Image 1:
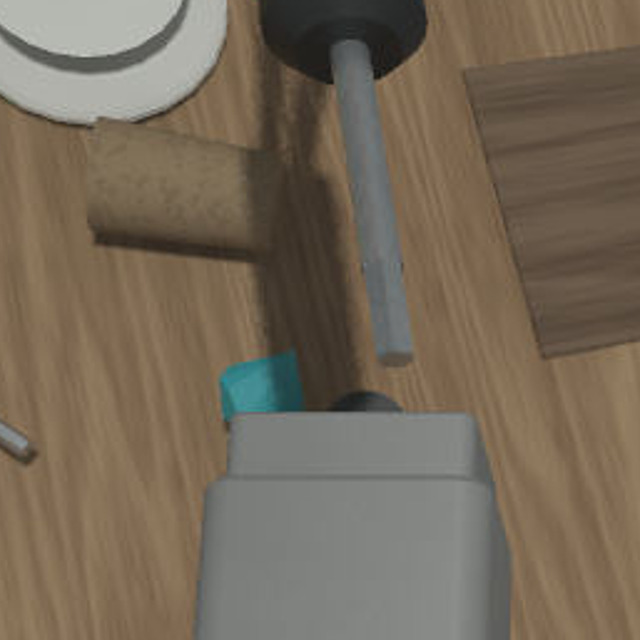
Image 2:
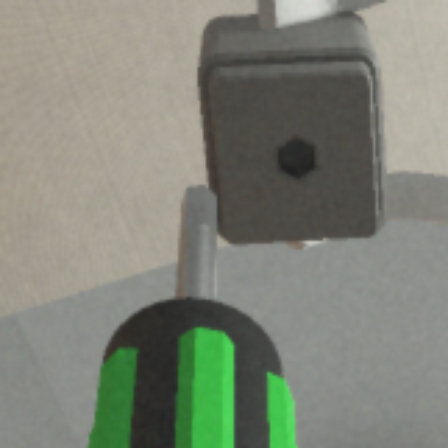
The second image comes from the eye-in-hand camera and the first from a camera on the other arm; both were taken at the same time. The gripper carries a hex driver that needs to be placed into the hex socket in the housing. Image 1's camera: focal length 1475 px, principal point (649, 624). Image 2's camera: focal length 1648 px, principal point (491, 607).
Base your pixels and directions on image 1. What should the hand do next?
Tilt the hex driver's rear end 10 degrees right and 3 degrees towards the camera, pivoting on its leading end. Roll it 24 degrees counterclockwise, as seen from its rear end. Shift the hex driver 0.0017 m left and 0.0112 m towards the camera. Then guide it straight in.
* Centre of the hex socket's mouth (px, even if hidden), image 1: (372, 452)
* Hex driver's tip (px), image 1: (396, 360)
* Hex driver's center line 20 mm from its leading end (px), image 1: (368, 180)
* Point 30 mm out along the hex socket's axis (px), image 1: (387, 147)
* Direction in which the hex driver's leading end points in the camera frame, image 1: [0.18, 0.95, -0.26]
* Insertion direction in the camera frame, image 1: [0.00, 0.97, -0.25]
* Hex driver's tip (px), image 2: (199, 199)
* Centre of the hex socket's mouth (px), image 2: (296, 159)
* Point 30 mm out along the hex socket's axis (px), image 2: (304, 230)
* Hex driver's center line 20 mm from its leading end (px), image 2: (196, 285)
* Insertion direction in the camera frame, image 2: [-0.13, -0.48, 0.87]
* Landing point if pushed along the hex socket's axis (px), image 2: (202, 168)
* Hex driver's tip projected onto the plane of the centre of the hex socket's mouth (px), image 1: (389, 496)
